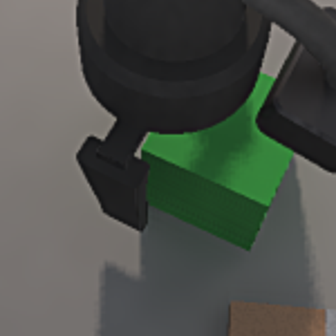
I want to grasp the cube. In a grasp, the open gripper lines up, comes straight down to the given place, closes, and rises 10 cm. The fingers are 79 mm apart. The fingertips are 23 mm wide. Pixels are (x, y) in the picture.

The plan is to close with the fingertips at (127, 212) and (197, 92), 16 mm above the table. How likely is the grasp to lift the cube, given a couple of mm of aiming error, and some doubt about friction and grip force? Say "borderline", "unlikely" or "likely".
borderline
